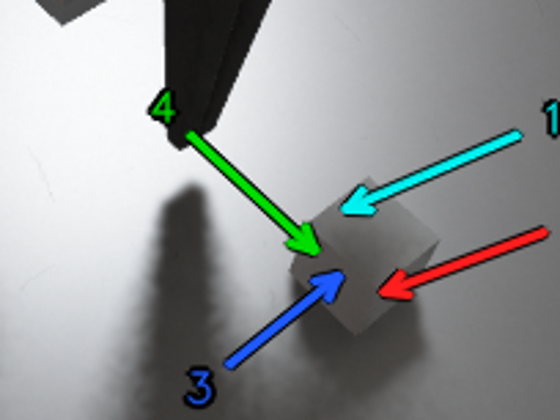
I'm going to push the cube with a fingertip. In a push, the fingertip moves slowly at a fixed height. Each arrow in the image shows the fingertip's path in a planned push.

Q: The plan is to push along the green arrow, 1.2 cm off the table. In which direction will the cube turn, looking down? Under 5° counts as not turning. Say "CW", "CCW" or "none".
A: CCW
